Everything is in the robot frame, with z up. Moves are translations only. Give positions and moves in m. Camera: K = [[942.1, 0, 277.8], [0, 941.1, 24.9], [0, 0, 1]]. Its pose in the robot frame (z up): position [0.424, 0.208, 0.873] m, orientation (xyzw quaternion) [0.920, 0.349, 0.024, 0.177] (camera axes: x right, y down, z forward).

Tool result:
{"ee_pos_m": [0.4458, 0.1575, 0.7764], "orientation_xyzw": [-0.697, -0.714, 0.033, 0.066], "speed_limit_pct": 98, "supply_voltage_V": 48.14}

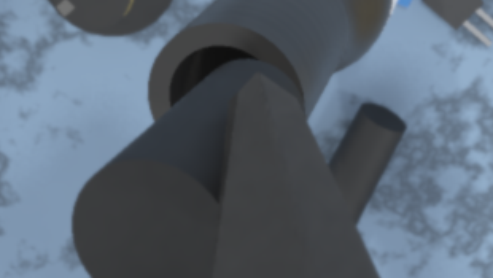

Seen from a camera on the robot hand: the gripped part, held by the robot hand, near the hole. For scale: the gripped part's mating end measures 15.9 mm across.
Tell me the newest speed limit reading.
98%
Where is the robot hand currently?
[0.4458, 0.1575, 0.7764]
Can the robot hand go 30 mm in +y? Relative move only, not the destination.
[0.0000, 0.0300, 0.0000]
